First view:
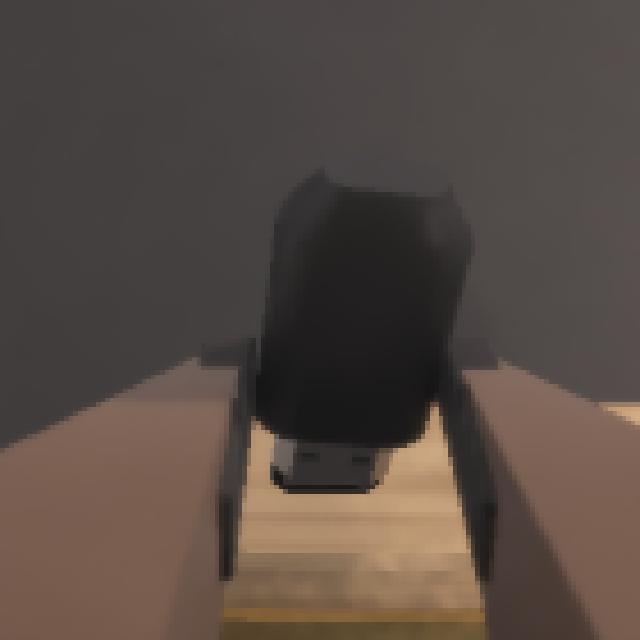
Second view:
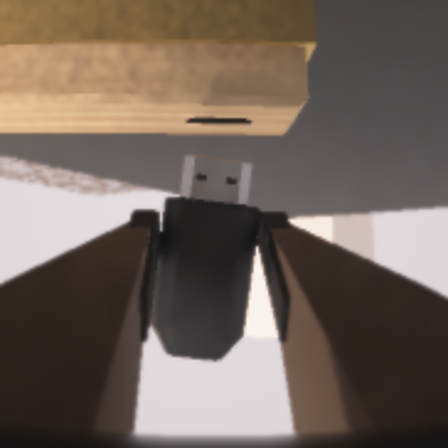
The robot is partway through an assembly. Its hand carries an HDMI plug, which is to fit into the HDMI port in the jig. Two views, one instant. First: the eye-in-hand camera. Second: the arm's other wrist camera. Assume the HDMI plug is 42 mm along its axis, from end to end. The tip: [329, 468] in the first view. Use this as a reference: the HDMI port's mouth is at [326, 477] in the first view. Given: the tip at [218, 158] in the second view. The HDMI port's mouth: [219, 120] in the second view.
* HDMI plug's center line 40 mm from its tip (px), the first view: [382, 191]
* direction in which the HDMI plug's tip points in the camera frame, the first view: [-0.12, 0.79, 0.60]
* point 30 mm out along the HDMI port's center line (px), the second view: [218, 258]
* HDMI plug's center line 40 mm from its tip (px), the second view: [194, 346]
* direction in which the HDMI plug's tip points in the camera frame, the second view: [0.12, -0.99, 0.01]
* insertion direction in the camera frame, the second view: [0.01, -0.98, 0.18]
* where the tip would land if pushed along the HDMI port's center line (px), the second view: [218, 114]
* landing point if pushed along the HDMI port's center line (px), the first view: [328, 509]
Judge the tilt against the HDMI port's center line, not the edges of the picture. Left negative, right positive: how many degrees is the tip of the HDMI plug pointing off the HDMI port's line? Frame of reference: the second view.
7°
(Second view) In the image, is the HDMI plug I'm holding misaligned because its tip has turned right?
Yes
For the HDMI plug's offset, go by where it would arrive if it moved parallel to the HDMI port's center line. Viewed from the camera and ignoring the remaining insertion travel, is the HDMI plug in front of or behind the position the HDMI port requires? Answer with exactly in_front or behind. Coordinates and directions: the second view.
in_front
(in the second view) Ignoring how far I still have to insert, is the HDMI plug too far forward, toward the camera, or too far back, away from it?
It's too far forward.
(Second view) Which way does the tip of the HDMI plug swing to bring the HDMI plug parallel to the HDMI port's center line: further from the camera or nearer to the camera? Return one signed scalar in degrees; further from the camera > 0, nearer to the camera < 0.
9
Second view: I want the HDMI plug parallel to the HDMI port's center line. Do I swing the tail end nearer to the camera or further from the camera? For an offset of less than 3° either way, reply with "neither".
nearer
